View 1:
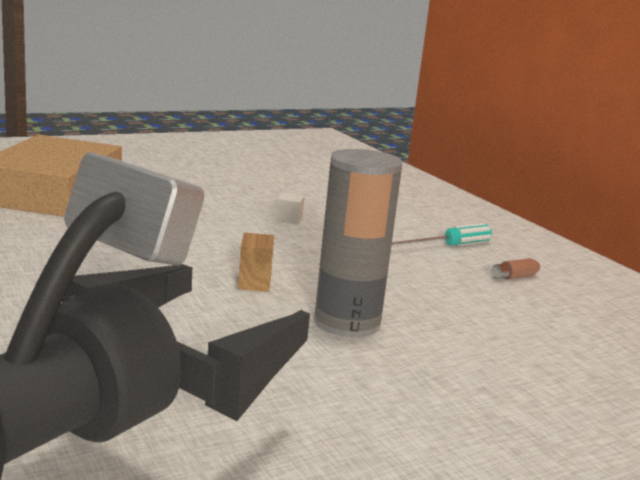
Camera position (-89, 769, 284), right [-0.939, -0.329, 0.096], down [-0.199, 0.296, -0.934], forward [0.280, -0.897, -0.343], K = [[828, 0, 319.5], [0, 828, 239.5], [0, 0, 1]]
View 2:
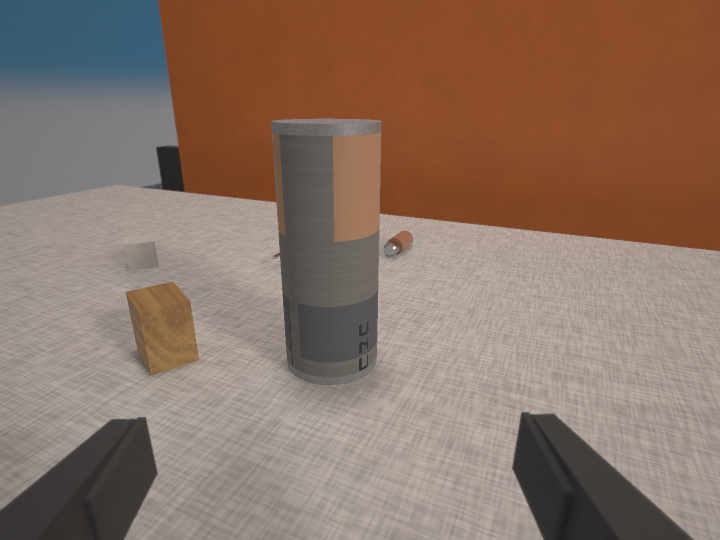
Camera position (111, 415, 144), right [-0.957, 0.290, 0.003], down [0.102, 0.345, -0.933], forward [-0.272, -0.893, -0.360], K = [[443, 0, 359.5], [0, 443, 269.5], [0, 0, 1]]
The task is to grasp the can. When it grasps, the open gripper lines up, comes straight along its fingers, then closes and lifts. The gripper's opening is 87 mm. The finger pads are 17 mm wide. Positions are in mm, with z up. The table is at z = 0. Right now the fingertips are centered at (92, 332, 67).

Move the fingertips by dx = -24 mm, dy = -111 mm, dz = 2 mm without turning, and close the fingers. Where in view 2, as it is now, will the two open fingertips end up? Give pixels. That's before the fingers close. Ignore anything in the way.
(235, 267) and (418, 266)

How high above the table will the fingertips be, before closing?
69 mm

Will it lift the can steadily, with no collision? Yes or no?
No

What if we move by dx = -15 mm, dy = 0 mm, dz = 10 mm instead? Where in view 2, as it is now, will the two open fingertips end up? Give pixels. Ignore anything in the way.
(212, 400) and (572, 396)

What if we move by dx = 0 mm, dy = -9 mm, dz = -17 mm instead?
(167, 472) and (488, 467)

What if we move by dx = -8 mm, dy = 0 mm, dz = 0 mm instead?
(188, 438) and (543, 433)

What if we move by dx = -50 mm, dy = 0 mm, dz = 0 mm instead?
(354, 406) and (673, 402)

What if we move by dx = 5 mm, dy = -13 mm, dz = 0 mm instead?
(137, 414) and (469, 410)

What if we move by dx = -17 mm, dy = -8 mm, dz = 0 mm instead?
(227, 409) and (552, 405)
